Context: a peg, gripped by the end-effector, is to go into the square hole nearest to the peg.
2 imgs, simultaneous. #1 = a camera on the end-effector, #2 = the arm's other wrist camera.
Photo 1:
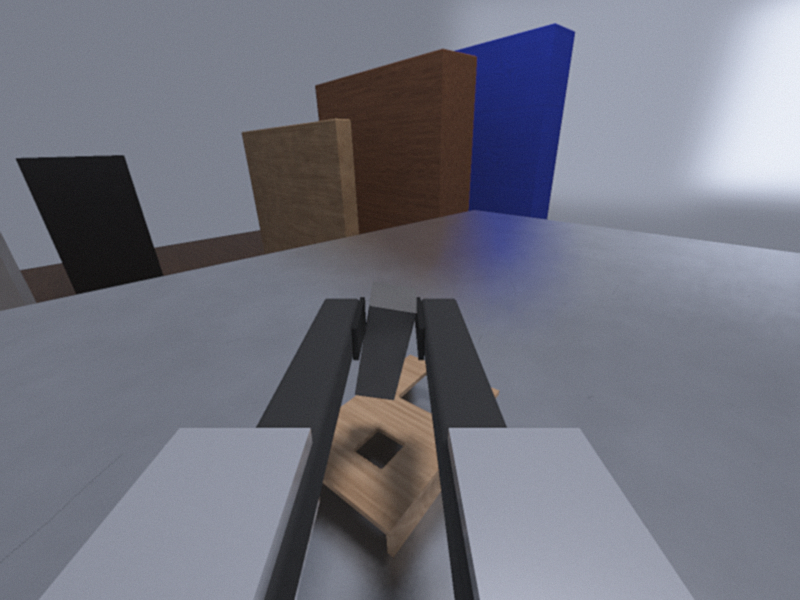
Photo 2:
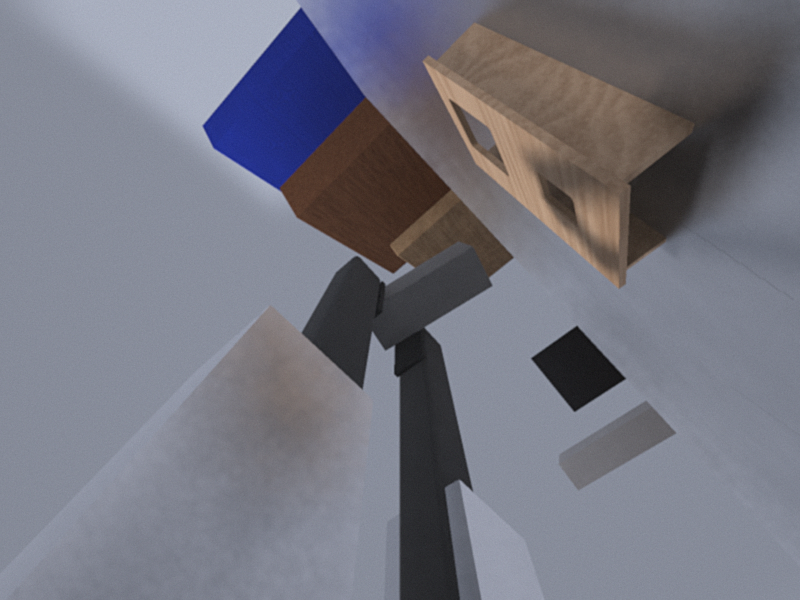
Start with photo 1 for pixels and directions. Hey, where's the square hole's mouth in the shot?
(379, 446)
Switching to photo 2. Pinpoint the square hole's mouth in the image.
(556, 199)
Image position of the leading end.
(474, 262)
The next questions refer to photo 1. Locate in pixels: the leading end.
(376, 382)
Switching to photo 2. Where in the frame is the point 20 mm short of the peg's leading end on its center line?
(429, 290)
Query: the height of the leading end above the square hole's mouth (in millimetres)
35 mm
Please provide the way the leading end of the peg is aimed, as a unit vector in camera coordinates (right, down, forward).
[0.85, -0.52, -0.02]
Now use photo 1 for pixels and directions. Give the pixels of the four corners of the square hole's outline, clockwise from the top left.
(352, 449), (377, 426), (405, 443), (381, 468)
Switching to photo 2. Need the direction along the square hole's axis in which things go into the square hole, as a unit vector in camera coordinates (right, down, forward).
[0.75, -0.63, -0.22]
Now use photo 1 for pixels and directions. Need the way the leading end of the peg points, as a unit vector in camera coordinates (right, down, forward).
[-0.18, 0.83, 0.53]
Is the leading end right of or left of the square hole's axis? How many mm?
0 mm
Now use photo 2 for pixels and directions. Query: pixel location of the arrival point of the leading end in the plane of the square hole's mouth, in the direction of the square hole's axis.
(553, 198)
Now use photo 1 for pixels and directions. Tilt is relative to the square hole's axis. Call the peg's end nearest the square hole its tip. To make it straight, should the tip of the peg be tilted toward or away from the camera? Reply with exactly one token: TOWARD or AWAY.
TOWARD
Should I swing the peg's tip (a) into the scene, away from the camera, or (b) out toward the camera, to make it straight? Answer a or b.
b
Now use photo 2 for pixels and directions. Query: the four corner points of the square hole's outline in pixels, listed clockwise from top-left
(534, 170), (571, 199), (577, 227), (543, 199)
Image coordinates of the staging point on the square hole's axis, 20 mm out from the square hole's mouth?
(509, 237)
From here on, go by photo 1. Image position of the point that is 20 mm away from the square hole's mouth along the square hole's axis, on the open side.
(377, 413)
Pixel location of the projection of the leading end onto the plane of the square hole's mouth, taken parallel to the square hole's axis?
(379, 442)
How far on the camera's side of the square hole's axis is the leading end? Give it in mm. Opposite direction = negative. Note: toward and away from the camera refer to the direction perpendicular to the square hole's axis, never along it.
-2
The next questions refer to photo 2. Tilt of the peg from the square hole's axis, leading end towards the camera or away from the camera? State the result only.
Away
